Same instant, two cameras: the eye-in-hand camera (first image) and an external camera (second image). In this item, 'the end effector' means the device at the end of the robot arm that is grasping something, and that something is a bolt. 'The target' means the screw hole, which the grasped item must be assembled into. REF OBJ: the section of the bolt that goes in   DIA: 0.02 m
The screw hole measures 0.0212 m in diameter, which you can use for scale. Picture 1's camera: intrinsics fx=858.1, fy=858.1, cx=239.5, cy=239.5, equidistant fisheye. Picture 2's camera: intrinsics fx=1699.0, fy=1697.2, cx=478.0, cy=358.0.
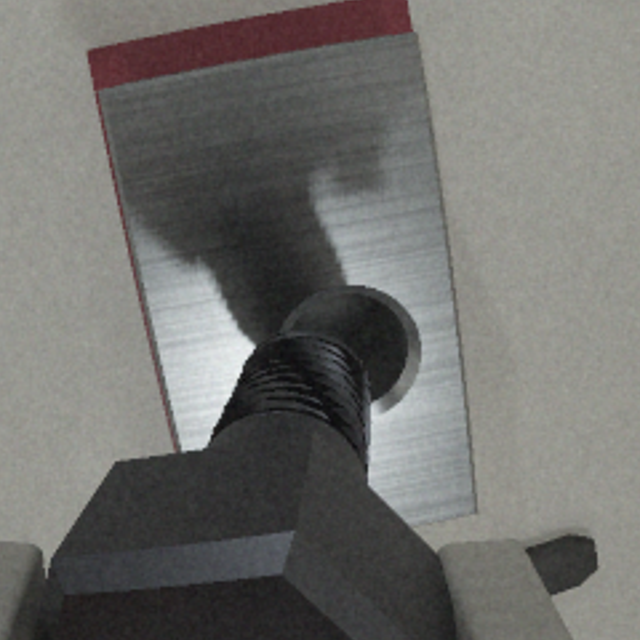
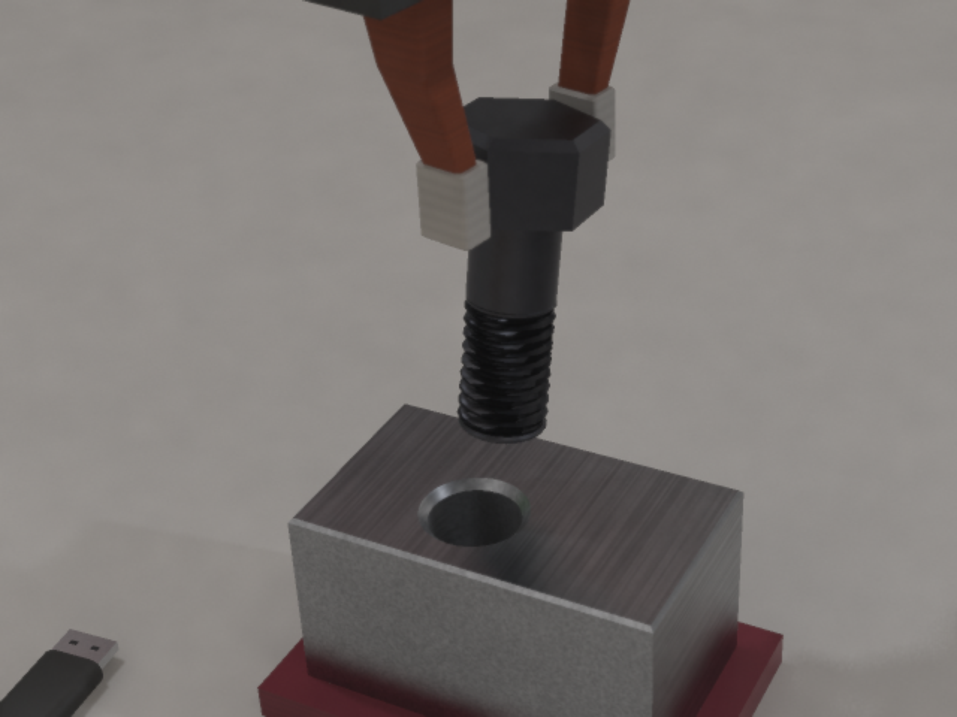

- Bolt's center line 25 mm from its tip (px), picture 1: (286, 467)
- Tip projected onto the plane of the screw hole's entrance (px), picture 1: (296, 347)
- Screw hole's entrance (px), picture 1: (348, 356)
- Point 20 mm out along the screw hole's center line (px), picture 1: (364, 403)
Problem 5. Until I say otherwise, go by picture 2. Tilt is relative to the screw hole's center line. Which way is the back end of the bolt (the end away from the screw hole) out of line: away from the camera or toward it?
Away from the camera
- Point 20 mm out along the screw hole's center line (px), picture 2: (470, 437)
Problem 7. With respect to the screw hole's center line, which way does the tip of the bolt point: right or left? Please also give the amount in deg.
6° left
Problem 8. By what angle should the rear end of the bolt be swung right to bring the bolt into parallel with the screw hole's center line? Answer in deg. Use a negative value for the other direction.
-6
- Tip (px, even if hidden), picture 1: (304, 391)
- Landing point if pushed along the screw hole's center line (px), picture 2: (504, 494)
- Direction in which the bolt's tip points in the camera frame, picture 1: [0.16, -0.20, 0.97]
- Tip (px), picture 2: (501, 424)
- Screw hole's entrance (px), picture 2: (474, 511)
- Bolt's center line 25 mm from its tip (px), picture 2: (509, 320)
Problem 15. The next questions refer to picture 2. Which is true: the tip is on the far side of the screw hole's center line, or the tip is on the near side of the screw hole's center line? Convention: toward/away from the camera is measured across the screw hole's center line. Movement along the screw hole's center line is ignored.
Far side
